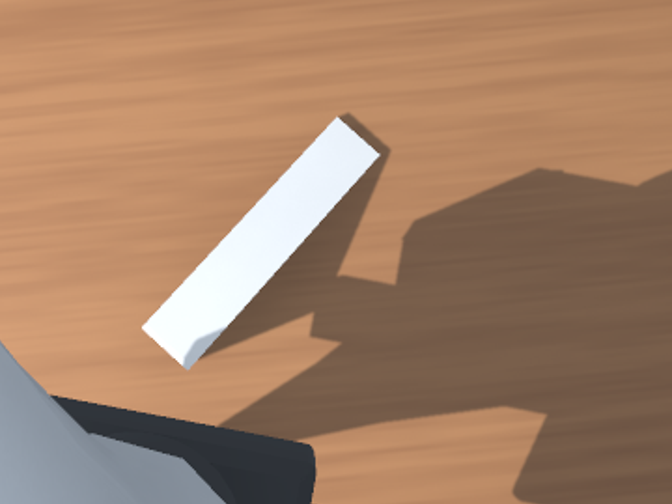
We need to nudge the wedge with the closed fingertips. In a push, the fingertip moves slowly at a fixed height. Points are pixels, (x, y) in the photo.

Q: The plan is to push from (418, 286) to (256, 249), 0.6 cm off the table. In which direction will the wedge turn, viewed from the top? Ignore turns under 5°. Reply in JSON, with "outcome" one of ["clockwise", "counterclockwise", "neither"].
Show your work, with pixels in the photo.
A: In the photo, it goes mostly left.
The center of mass is at (240, 266).
The push's line passes above the center of mass.
Pushing left, above the center of mass, turns it counterclockwise.
Answer: {"outcome": "counterclockwise"}
